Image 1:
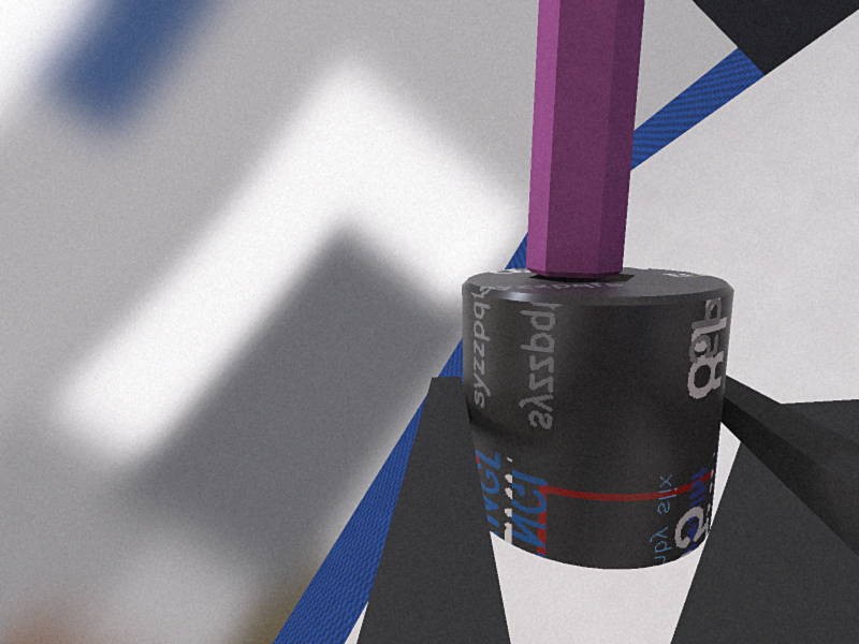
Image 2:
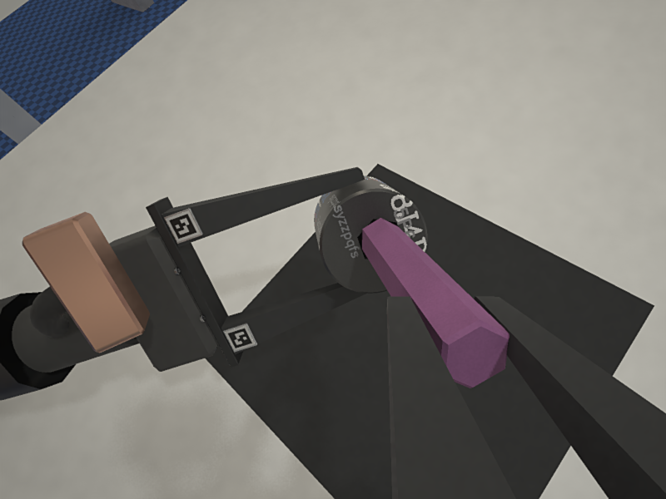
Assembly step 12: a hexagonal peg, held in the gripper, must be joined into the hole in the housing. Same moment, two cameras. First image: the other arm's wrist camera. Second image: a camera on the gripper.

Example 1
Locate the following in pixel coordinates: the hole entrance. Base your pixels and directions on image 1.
(581, 276)
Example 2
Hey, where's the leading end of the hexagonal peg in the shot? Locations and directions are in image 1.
(572, 274)
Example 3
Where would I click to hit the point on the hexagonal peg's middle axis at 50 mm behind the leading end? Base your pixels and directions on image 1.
(587, 49)
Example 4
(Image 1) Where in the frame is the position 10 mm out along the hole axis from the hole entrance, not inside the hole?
(583, 234)
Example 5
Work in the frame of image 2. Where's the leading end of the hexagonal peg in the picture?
(379, 237)
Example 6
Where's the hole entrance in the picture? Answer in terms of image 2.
(380, 240)
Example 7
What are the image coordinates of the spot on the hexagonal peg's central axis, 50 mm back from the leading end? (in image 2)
(409, 274)
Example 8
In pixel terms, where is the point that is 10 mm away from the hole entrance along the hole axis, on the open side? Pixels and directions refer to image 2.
(384, 246)
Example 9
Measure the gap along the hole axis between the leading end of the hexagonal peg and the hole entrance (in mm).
0.6 mm
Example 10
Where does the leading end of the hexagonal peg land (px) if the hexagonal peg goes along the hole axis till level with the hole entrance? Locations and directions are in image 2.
(379, 237)
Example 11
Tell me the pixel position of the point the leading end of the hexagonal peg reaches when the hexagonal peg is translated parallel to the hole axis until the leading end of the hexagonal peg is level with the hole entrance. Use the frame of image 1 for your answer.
(572, 276)
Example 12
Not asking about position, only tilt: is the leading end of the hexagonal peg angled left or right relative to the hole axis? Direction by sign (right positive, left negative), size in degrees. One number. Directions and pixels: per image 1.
-2
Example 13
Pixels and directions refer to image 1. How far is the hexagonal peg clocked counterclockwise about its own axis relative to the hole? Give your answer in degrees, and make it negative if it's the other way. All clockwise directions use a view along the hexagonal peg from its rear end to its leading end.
-19
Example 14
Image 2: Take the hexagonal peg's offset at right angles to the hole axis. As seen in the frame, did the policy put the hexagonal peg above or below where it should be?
Above
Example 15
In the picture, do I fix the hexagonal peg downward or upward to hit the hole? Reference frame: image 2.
Fix it downward in the picture.
